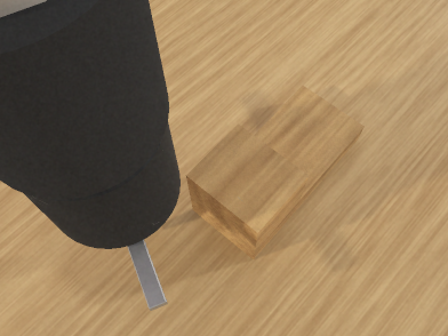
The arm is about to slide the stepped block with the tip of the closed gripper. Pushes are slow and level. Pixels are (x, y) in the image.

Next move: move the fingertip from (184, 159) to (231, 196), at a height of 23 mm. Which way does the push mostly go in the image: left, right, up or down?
right

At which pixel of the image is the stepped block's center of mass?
(266, 176)

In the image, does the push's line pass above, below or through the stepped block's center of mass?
Below it

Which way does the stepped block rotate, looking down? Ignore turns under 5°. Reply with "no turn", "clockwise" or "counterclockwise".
counterclockwise
